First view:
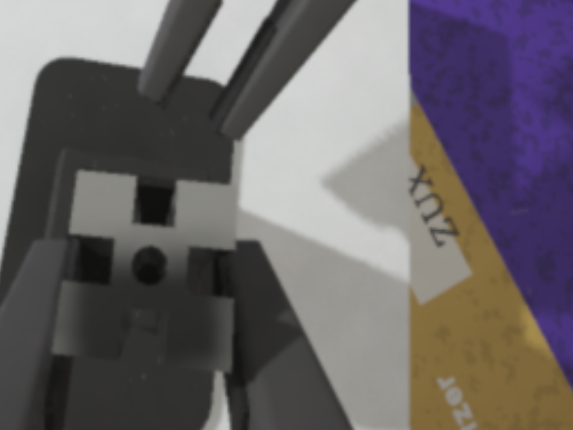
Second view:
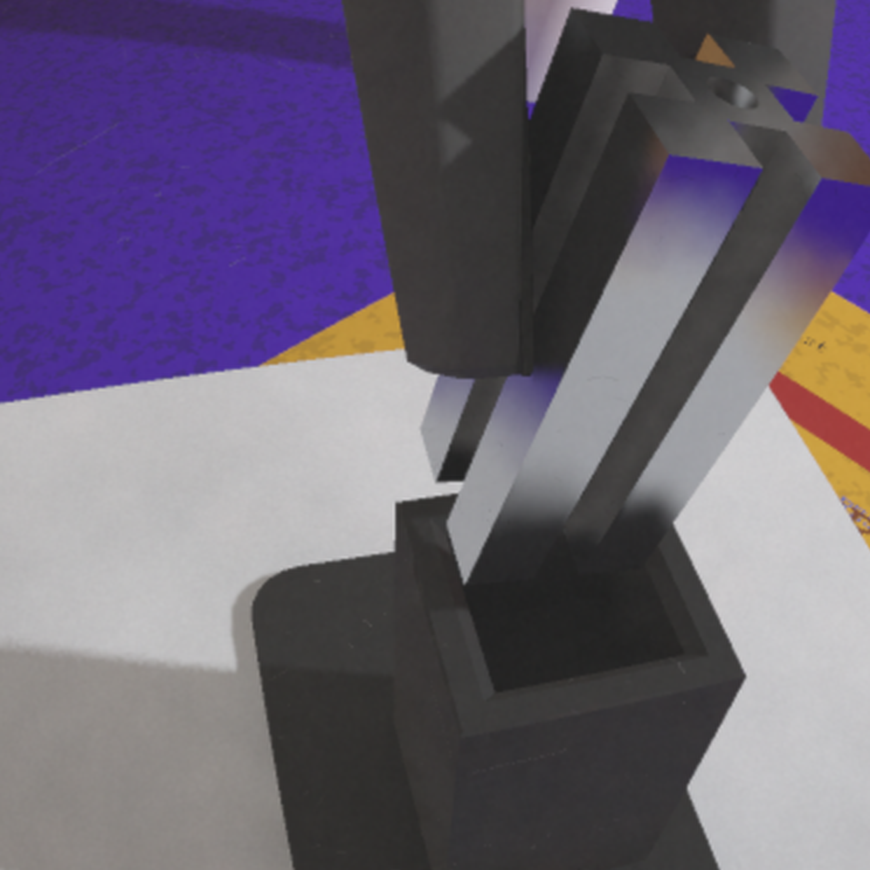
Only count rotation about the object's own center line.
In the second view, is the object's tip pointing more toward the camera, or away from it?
away

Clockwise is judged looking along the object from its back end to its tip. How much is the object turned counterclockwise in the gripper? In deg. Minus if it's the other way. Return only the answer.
-5.5

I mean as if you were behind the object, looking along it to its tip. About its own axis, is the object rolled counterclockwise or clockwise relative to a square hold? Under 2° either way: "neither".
clockwise

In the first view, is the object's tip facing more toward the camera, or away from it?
away

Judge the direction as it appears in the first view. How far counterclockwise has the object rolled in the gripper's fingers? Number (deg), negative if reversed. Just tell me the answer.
-5.5
